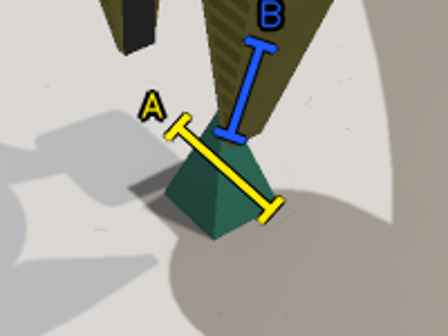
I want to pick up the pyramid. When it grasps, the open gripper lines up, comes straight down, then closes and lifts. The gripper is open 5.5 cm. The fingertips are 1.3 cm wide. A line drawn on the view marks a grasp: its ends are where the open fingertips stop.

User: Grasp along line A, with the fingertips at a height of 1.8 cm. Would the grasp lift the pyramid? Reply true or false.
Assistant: true
